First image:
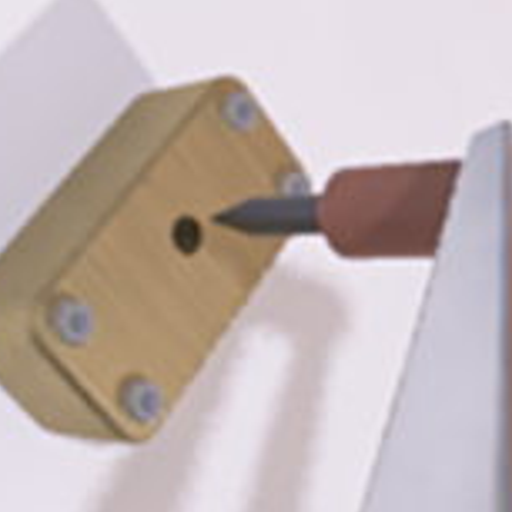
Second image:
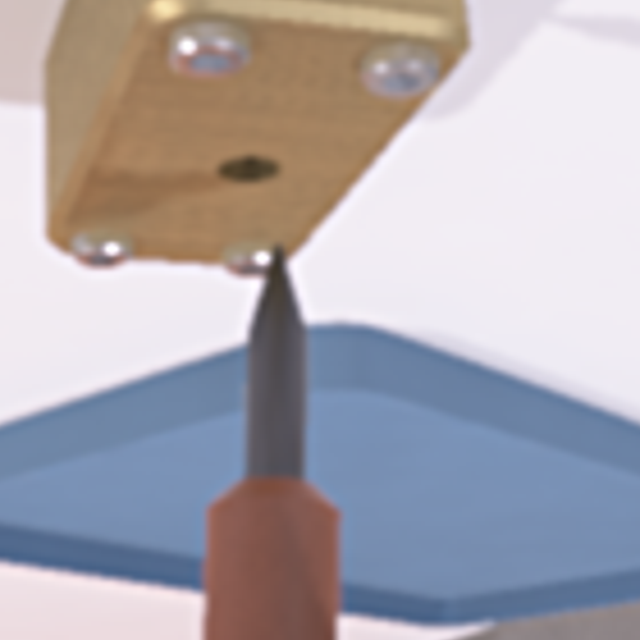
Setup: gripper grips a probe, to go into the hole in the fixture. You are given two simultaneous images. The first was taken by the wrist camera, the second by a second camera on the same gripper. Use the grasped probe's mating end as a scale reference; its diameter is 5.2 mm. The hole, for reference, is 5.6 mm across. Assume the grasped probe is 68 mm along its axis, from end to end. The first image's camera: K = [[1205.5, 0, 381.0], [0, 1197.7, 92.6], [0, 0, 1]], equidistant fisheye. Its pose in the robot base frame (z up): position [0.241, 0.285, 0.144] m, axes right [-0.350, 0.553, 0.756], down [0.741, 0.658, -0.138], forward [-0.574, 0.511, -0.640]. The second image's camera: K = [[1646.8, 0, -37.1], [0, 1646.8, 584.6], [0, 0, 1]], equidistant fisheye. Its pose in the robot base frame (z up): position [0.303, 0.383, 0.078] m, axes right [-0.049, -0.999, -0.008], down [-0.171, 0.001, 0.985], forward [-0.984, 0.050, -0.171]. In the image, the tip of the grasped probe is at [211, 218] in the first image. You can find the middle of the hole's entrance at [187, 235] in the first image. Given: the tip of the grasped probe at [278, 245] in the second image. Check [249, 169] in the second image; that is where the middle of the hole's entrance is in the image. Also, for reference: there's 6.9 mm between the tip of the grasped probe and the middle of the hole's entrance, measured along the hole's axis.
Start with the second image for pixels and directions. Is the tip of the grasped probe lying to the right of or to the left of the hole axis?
Right

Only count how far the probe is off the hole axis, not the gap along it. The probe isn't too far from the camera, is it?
Yes, it is.

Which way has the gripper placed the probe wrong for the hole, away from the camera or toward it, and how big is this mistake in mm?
Away from the camera, 0.8 mm.

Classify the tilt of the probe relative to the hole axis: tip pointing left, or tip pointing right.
Right

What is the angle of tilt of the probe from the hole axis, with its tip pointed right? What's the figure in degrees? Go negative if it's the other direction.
3
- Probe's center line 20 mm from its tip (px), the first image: [328, 214]
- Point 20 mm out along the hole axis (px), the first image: [292, 226]
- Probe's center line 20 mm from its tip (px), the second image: [275, 471]
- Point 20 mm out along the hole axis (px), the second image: [259, 390]
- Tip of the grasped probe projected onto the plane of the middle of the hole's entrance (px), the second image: [274, 172]
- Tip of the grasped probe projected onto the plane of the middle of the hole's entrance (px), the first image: [178, 222]
